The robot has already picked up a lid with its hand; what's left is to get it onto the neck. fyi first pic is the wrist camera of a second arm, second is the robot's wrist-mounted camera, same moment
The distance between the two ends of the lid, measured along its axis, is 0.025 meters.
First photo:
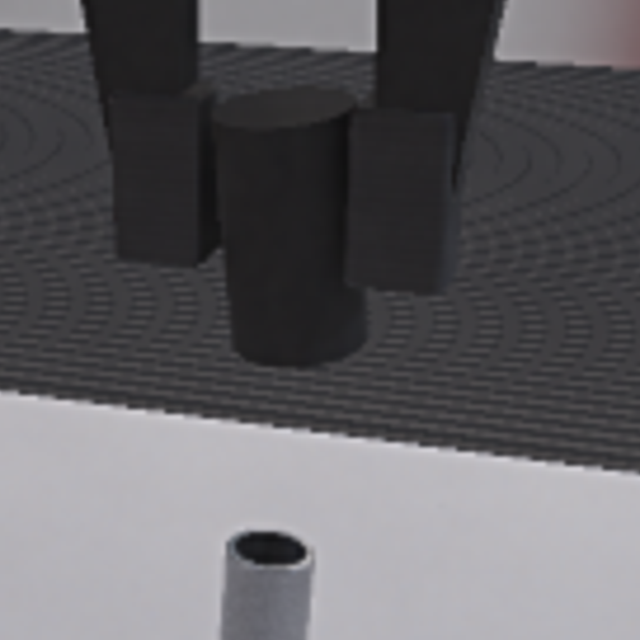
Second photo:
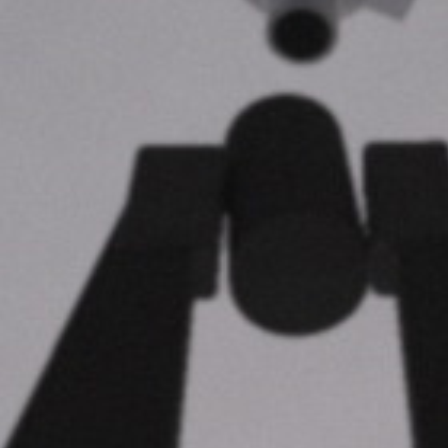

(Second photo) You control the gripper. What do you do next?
Swing the lid's back end 6° left and 7° away from the camera, pivoting on its leading end. Shift the lid 1.2 mm right. Then guide it straight on.
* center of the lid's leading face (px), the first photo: [299, 340]
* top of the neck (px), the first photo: [270, 548]
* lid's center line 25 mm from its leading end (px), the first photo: [283, 108]
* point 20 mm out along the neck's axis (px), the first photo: [284, 384]
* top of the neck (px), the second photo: [301, 34]
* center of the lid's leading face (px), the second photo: [283, 146]
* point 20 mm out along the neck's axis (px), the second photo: [296, 120]
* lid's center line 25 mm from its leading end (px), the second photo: [300, 275]
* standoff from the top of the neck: 25.2 mm
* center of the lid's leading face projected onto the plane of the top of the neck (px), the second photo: [292, 34]
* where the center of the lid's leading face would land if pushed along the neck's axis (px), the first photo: [281, 551]
